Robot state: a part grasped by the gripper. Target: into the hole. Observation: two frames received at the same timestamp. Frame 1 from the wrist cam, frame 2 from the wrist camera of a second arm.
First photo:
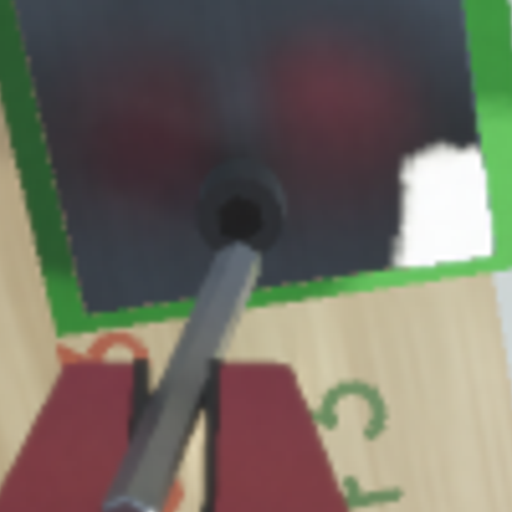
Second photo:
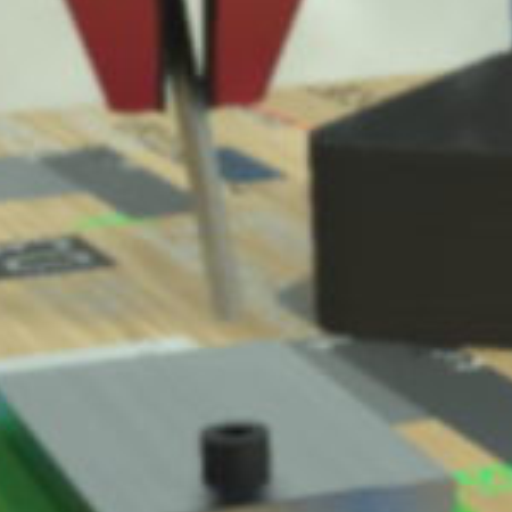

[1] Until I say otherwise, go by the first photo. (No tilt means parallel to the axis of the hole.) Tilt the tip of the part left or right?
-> Left
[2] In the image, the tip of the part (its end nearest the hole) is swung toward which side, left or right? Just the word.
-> right
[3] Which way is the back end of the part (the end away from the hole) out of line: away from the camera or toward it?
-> Away from the camera
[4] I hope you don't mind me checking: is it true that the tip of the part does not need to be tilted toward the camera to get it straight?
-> Yes
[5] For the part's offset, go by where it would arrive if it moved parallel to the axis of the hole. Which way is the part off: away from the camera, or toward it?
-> toward
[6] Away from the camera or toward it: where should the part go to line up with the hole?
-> Away from it
